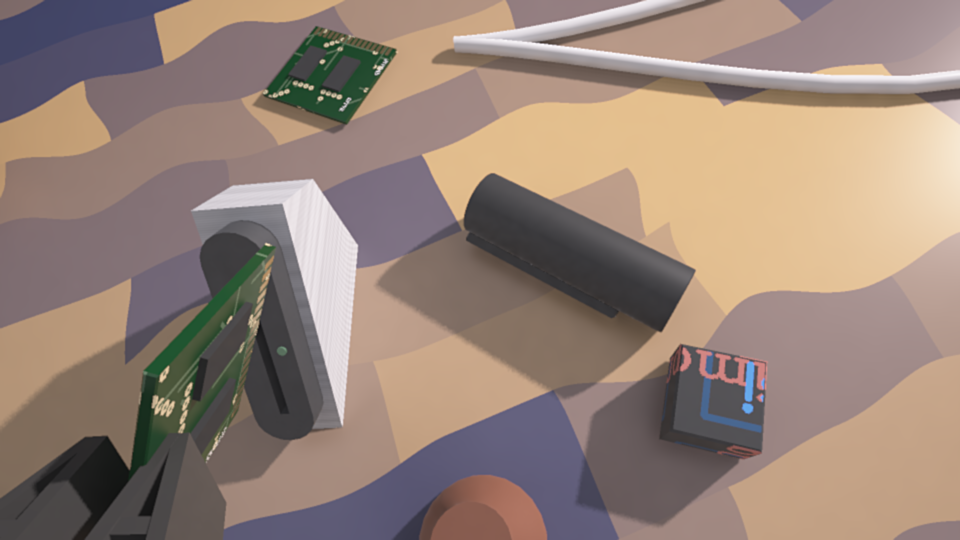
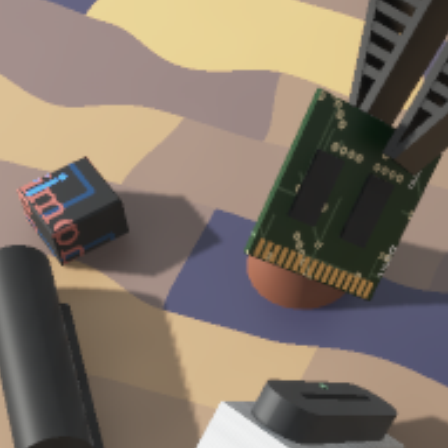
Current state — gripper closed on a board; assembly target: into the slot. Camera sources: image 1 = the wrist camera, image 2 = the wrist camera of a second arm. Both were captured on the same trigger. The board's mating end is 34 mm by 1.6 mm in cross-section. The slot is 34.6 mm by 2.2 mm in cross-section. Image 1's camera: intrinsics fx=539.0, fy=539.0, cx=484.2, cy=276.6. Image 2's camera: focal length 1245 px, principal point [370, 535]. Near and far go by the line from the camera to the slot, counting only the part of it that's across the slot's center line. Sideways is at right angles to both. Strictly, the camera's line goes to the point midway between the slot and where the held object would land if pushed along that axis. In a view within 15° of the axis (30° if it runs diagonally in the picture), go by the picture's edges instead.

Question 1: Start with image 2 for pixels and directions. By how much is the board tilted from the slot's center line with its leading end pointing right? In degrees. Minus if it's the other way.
3
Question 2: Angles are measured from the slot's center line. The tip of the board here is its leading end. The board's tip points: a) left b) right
b
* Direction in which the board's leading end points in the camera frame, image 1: [-0.01, -0.43, 0.90]
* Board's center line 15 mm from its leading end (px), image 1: [211, 387]
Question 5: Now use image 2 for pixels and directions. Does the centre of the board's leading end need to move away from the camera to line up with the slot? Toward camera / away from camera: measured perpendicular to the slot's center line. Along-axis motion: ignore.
Yes
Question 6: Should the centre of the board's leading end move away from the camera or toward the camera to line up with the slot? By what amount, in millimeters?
11.2 mm away
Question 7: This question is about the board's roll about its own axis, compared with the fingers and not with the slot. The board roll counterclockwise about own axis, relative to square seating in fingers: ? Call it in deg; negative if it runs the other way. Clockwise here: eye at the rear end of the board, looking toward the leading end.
-26
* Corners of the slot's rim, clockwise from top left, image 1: [236, 280], [247, 280], [289, 413], [280, 414]
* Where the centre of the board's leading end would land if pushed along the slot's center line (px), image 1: [297, 277]
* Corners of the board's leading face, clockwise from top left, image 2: [242, 251], [365, 299], [369, 301], [246, 254]
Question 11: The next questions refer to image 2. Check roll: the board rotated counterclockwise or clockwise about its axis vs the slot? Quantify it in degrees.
26° clockwise
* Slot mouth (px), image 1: [264, 351]
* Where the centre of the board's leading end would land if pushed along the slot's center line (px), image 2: [261, 366]
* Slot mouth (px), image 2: [337, 396]
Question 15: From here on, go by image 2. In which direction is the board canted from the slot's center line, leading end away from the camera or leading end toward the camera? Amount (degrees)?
1° toward
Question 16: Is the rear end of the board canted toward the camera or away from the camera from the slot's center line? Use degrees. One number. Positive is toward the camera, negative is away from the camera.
-1
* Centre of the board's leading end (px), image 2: [309, 277]
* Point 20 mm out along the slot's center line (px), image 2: [382, 318]
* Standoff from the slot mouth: 21.3 mm
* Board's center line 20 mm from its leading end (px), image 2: [352, 187]
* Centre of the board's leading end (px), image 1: [251, 332]
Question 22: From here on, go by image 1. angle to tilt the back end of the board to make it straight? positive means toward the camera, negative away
-2°
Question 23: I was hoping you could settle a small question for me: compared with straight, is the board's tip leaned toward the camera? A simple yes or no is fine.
No
